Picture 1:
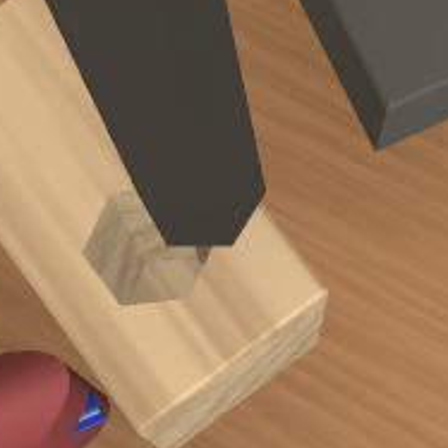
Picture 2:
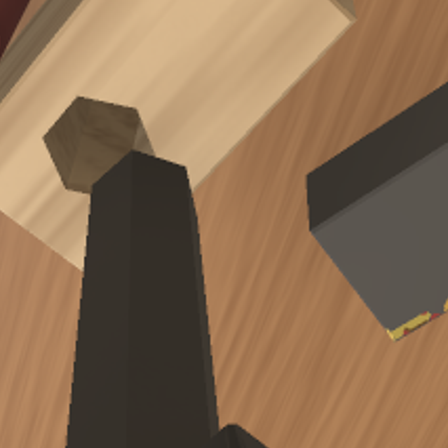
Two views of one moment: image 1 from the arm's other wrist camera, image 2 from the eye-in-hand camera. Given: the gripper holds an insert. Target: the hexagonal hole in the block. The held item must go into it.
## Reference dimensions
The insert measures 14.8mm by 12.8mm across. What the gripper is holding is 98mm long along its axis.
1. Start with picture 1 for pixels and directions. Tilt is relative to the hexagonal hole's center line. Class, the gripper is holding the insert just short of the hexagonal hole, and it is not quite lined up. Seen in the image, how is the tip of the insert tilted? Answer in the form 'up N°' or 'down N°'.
down 6°
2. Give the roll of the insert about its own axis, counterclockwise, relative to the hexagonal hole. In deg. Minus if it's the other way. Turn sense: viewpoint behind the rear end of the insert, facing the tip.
-8
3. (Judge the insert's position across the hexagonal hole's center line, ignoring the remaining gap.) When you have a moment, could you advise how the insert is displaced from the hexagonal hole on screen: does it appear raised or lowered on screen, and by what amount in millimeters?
Raised, 5.0 mm
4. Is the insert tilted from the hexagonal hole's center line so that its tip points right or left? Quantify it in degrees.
Right, 4°
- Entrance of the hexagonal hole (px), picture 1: [149, 244]
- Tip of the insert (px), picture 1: [202, 193]
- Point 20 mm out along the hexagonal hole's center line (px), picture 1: [132, 205]
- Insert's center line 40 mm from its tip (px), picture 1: [149, 42]
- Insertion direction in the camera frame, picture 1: [-0.03, 0.26, 0.96]
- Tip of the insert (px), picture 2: [145, 200]
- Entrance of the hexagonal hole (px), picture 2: [100, 149]
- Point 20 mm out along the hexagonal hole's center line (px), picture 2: [83, 216]
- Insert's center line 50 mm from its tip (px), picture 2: [146, 380]
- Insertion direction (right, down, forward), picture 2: [-0.02, -0.61, 0.79]
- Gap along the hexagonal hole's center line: 4.7 mm
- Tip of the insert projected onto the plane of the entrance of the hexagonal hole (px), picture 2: [147, 185]
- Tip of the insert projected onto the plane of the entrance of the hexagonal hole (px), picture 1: [204, 203]
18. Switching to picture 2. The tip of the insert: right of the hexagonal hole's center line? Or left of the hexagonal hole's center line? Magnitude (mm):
Right, 7.3 mm
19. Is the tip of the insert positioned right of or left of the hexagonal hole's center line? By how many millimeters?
Right, 7.3 mm
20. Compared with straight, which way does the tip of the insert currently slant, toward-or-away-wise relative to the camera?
Away from the camera
